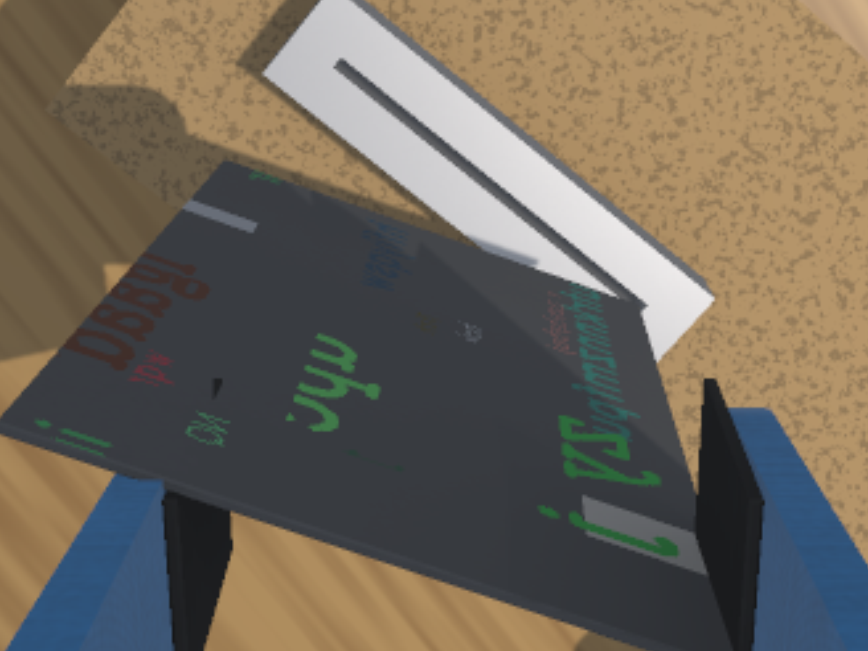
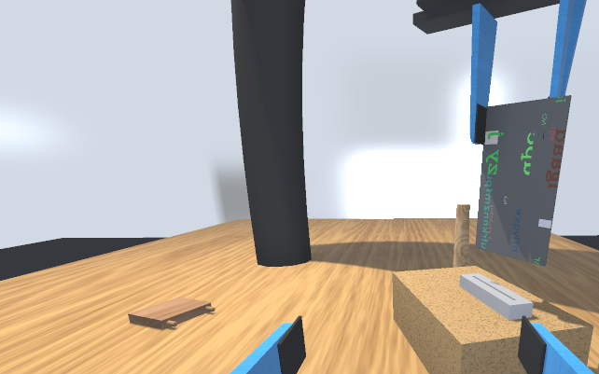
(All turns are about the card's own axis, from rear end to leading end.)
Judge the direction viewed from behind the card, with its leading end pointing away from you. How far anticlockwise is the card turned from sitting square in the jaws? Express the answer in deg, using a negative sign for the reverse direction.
-20
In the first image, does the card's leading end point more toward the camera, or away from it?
Away
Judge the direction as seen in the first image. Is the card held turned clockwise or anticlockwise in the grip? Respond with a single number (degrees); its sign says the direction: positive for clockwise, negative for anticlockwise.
20
